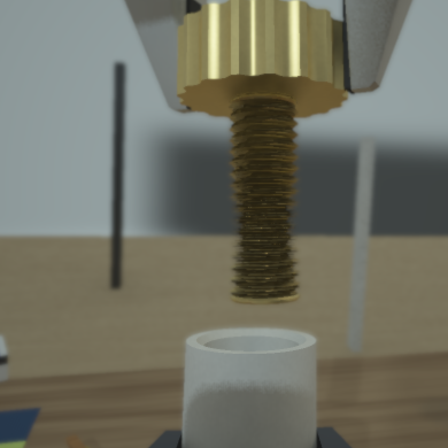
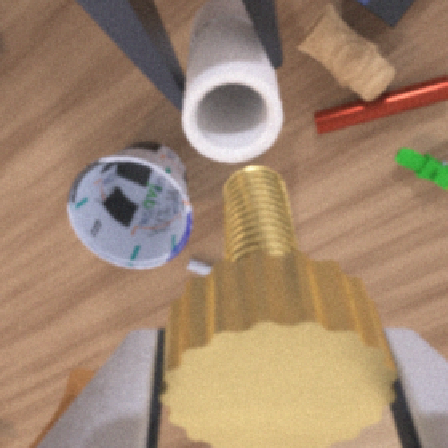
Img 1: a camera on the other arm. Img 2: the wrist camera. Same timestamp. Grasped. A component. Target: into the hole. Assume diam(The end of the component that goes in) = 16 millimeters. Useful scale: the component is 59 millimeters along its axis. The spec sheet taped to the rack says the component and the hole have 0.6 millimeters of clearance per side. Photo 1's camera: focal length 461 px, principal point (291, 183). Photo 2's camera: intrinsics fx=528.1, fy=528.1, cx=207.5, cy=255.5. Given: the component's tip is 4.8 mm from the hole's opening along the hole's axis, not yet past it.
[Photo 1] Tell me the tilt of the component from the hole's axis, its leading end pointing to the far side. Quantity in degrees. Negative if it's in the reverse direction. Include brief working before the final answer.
If it were straight, the component would be seen about 83° from end-on
It's seen about 82° from end-on
Its tail end leans 83 - 82 = 1° to the near side, so its leading end points to the far side
Final answer: 1

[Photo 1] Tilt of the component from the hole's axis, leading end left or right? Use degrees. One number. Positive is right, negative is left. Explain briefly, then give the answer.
Leading end at (265, 299)
50 mm back along its center line: (263, 77)
If it were straight, that would be at (269, 79)
The difference has a component of 5.9 px left
At about 4.34 px/mm, that's 5.9 / 4.34 = 1.4 mm
Its tail end leans asin(1.4 / 50) = 2° that way, so its leading end points right
Final answer: 2

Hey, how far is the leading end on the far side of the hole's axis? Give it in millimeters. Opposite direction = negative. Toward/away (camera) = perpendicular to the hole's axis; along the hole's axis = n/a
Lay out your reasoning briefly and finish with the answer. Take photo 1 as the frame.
Photo 1: leading end at (265, 299), hole at (251, 338)
Photo 2: leading end at (254, 191), hole at (232, 120)
Let g be the gap along the axis, d the offset away from photo 1's camera, and s the offset to the right in photo 1
s ≈ 2.5 mm
In photo 1 it looks 8.1 mm out along the axis: 0.98 g + 0.19 d = 8.1
In photo 2 it looks 17.4 mm out along the axis: 0.49 g + 0.8 d + 0.34 s = 17.4
Solving: g = 4.8 mm, d = 17.7 mm
Final answer: 17.7

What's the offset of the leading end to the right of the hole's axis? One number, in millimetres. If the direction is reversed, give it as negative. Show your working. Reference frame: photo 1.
Leading end at (265, 299), hole at (251, 338)
Gap along the axis ≈ 4.8 mm
Pushed straight in, it lands at (264, 322)
Its miss has a component of 12.5 px right
Scale that way ≈ 5.06 px/mm
Offset = 12.5 / 5.06 = 2.5 mm
Final answer: 2.5
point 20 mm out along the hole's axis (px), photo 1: (254, 226)
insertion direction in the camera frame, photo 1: [-0.01, 0.99, -0.13]
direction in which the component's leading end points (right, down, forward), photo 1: [0.01, 1.00, -0.10]
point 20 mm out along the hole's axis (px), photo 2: (234, 169)
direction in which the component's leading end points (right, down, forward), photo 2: [0.00, -0.66, 0.75]
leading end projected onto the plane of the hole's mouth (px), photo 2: (253, 180)

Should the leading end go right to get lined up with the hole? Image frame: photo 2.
no

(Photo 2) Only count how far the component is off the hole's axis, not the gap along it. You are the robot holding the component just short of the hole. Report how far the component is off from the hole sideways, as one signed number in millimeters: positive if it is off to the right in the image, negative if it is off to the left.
+4.1 mm

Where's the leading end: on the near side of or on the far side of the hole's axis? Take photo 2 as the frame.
far side

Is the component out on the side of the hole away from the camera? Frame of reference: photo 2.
Yes
